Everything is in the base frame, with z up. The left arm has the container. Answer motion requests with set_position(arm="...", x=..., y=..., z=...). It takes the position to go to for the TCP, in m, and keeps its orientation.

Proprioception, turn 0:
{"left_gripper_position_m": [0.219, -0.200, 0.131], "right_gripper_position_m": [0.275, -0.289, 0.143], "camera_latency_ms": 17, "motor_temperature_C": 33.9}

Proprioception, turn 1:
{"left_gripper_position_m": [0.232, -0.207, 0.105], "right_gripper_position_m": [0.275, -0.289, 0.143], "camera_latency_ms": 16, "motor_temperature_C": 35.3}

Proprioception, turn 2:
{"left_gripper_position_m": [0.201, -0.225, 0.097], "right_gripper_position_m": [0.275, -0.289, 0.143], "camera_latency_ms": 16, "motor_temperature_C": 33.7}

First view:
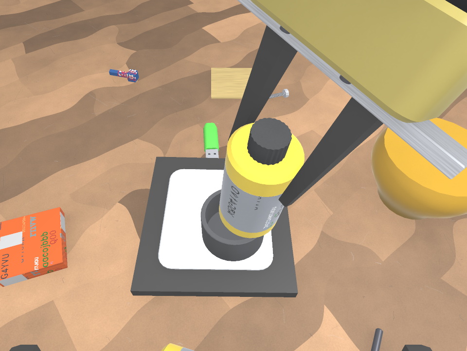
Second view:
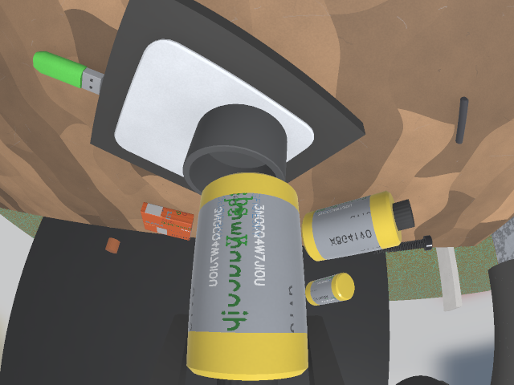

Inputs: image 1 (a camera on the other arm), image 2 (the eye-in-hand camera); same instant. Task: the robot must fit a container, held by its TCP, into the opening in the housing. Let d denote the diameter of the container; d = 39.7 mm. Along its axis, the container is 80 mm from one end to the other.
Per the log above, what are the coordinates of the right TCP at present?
[0.275, -0.289, 0.143]
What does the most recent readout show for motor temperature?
33.7 C
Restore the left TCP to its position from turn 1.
set_position(arm="left", x=0.232, y=-0.207, z=0.105)
